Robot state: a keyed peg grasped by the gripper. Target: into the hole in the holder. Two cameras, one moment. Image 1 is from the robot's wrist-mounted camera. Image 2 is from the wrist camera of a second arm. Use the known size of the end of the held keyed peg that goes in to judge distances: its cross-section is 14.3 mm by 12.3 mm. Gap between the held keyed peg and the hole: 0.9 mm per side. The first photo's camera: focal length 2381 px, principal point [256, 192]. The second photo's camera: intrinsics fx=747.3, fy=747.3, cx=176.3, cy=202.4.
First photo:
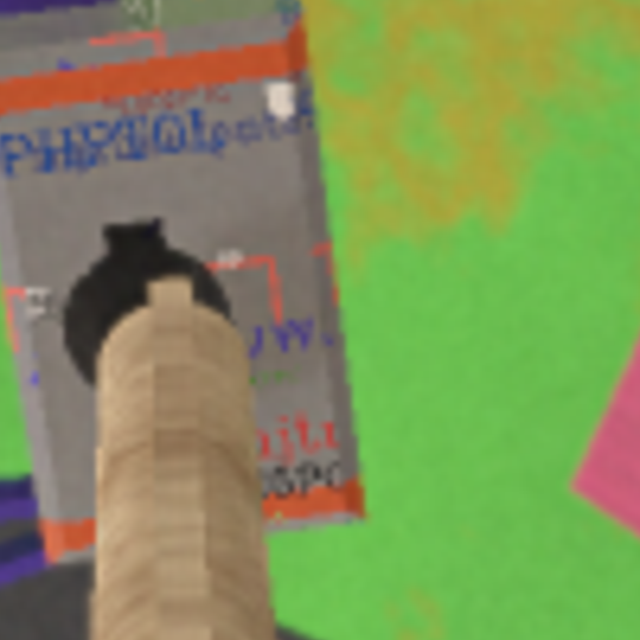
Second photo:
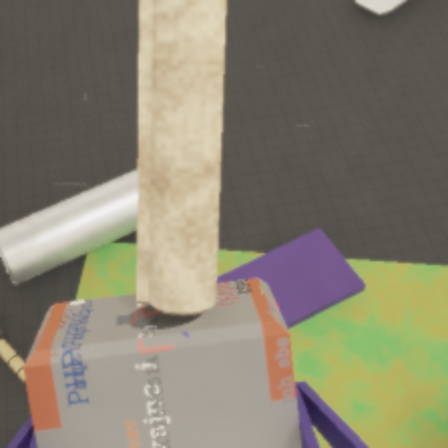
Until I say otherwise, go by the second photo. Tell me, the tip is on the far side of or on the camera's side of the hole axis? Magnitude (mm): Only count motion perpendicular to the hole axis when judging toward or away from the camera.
1.7 mm to the far side

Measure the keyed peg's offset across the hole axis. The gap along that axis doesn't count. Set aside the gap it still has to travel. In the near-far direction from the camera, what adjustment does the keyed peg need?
Move it nearer the camera.

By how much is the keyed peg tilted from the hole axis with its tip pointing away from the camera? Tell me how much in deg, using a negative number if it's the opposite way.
+1

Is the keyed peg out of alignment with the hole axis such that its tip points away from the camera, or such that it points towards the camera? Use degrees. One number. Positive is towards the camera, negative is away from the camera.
-1

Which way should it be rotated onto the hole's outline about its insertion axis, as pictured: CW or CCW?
CCW

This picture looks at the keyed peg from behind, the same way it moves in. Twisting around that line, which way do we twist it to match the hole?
Counterclockwise.

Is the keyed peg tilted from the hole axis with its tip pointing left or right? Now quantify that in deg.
8° left

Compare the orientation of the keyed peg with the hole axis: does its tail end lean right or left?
Right
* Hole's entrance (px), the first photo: [147, 325]
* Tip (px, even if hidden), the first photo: [174, 364]
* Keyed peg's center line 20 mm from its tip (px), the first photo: [178, 488]
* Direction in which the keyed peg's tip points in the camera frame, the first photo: [-0.05, -0.40, 0.92]
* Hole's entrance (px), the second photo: [164, 314]
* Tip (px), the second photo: [181, 304]
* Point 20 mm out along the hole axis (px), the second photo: [150, 207]
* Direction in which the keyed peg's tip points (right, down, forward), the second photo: [-0.02, 0.98, 0.22]
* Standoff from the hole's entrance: 0.9 mm
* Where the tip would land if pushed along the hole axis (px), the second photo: [182, 309]
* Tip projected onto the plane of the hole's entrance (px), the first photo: [173, 360]

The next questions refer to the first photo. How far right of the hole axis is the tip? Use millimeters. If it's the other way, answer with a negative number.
+2.1

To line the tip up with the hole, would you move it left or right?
Left
